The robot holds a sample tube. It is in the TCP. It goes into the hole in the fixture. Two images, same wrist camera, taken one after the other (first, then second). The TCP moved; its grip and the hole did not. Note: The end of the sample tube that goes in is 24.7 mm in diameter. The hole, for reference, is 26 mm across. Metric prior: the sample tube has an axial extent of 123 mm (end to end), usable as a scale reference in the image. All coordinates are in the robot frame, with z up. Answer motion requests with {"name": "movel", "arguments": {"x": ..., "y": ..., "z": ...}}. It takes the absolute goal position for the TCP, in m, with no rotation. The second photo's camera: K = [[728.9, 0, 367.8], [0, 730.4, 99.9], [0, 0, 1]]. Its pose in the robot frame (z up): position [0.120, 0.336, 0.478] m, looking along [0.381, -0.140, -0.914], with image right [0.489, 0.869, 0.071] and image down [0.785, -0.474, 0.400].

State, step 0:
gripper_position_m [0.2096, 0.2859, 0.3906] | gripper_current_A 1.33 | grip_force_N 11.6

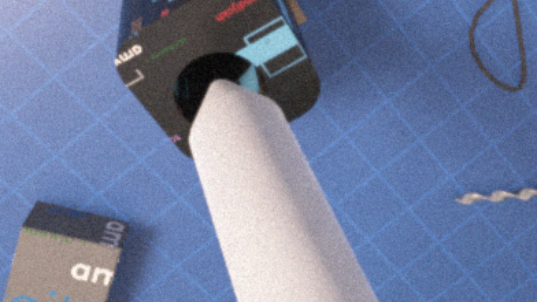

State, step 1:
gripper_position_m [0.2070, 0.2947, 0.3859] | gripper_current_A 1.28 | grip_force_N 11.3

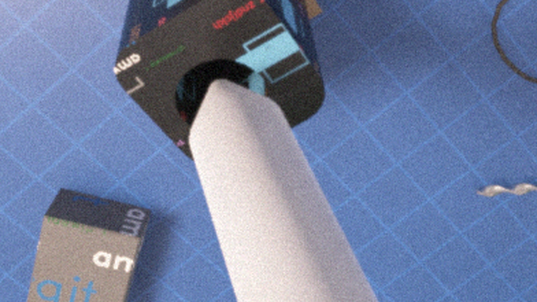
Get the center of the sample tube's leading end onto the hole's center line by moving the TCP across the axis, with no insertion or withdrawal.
{"name": "movel", "arguments": {"x": 0.2103, "y": 0.2929, "z": 0.3852}}
